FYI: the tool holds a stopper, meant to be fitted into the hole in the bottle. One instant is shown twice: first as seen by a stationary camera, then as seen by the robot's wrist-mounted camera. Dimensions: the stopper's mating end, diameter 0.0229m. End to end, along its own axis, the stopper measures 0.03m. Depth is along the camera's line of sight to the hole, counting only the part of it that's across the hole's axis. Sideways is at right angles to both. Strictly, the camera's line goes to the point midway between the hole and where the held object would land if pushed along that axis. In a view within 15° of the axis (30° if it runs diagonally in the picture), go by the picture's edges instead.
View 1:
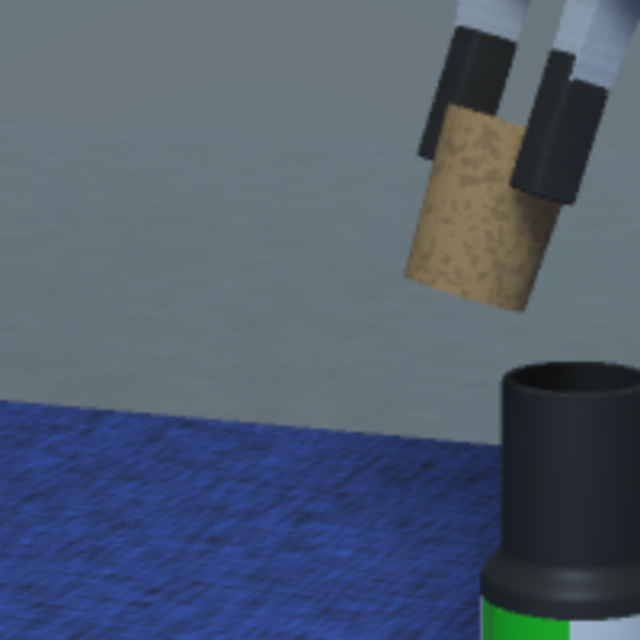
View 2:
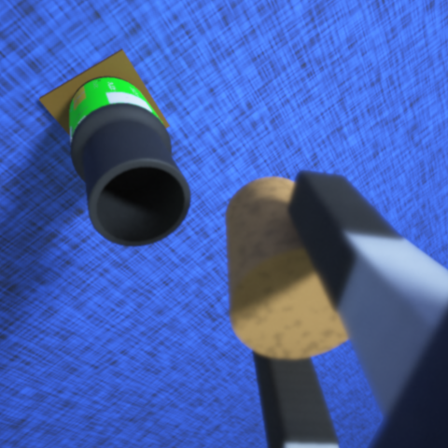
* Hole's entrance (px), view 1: [577, 377]
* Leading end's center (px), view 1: [463, 294]
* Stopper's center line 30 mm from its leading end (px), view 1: [515, 126]
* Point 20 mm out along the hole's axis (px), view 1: [579, 267]
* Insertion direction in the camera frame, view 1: [0.01, 0.97, 0.24]
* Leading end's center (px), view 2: [268, 216]
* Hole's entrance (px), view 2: [142, 206]
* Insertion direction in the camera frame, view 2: [-0.38, -0.45, 0.81]
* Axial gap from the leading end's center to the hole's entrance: 0.0191 m
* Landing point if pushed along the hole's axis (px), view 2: [237, 181]
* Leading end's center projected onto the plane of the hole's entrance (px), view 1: [463, 402]

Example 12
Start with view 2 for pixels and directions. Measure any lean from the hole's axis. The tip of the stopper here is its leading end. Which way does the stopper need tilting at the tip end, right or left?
Left

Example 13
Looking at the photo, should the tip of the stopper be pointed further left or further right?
It should be pointed further left.

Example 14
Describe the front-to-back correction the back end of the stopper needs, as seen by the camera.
Leaning away from the camera

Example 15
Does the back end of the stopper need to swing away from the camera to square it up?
Yes

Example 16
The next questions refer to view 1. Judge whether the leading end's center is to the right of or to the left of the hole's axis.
Left

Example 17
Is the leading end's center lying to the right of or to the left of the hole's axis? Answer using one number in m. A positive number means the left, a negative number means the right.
0.0201
